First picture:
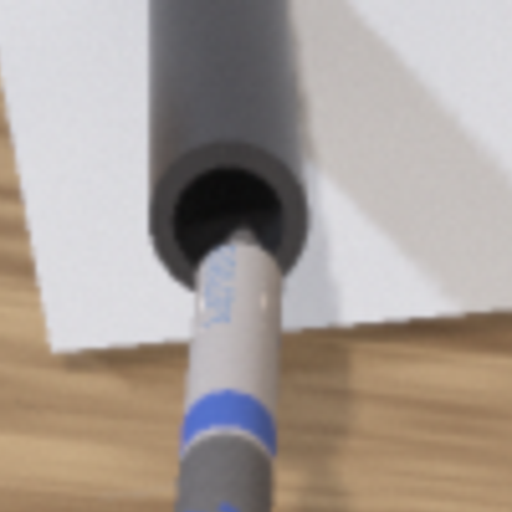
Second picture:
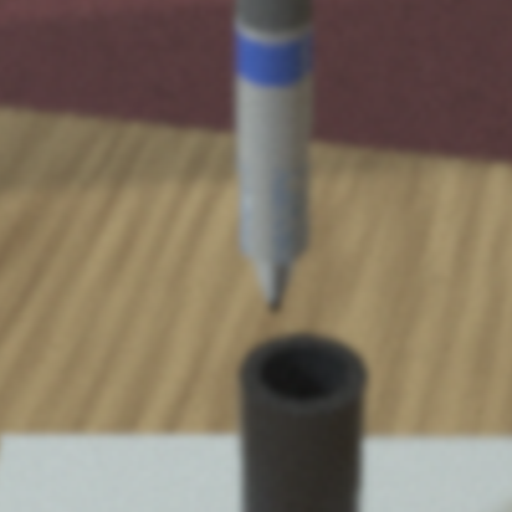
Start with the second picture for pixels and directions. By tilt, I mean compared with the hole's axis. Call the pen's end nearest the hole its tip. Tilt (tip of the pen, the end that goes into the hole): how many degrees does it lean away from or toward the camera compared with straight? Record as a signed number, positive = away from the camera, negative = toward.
3.8°
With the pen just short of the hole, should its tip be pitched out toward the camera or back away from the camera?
Out toward the camera
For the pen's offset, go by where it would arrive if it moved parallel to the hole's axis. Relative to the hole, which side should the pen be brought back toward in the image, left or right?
Right
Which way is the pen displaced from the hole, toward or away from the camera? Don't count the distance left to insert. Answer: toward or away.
away
